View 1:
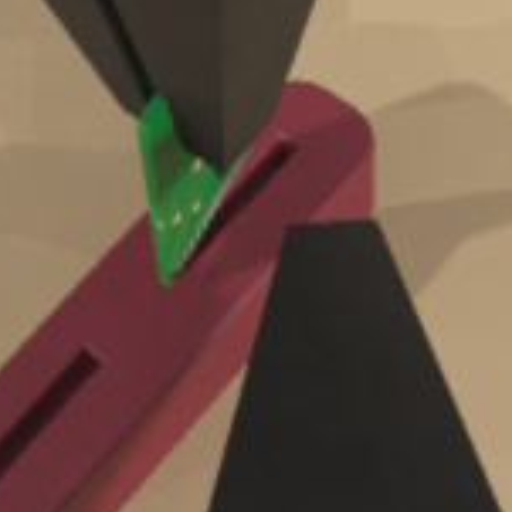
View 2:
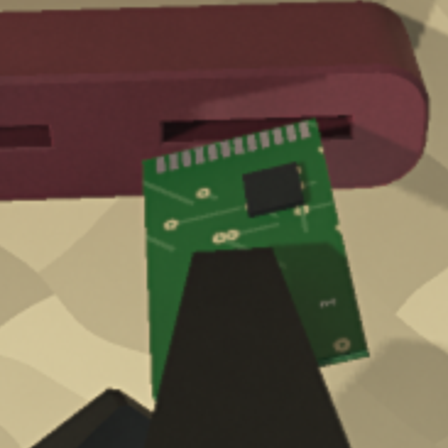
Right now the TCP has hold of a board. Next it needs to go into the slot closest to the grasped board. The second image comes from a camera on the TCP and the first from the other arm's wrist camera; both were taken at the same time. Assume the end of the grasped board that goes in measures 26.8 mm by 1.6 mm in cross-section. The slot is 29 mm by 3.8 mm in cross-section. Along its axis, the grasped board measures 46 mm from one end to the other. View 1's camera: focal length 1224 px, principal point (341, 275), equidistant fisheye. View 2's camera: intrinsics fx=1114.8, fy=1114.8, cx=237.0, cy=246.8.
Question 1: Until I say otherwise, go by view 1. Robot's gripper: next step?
Swing the board's tail end 4 degrees left, pivoting on its tip. Turn it 13 degrees clockwise, as seen from its tail end. Move the board 3.6 mm right and 2.6 mm farther from the camera. Then slide it straight in.

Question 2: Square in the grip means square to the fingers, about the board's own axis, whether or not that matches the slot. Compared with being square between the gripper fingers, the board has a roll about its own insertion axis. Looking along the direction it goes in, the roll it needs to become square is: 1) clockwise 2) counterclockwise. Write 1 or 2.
1

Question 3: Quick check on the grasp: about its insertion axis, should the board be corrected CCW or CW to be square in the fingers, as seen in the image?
CW
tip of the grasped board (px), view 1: (208, 213)
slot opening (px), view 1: (230, 204)
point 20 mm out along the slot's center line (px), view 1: (216, 138)
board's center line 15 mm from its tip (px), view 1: (205, 165)
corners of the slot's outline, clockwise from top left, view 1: (279, 135), (298, 147), (178, 278), (159, 264)
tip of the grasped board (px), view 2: (229, 143)
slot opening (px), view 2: (257, 130)
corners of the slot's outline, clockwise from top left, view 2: (162, 123), (352, 116), (351, 137), (163, 143)
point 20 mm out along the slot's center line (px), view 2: (265, 209)
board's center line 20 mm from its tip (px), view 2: (241, 232)
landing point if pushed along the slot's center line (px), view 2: (228, 130)
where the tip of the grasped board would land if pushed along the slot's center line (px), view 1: (210, 223)

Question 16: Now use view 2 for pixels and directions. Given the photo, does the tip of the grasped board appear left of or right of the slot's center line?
left

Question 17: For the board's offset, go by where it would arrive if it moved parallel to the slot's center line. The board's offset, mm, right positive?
-4.4 mm

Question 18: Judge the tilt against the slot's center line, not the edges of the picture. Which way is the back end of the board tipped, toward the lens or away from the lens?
Away from the lens

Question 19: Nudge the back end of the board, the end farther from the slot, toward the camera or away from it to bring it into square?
Toward the camera
